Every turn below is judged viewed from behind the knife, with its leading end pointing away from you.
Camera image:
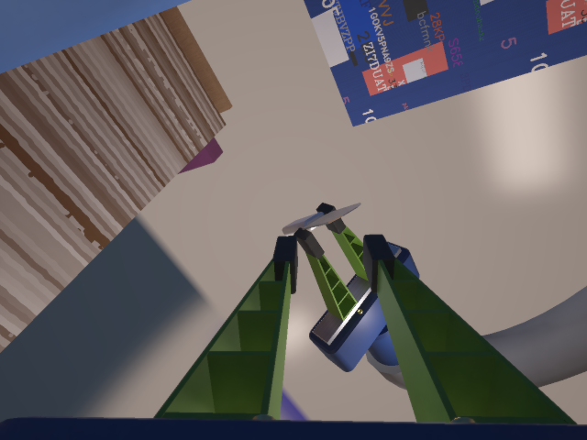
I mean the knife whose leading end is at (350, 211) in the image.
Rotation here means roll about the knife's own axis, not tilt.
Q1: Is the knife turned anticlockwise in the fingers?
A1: yes
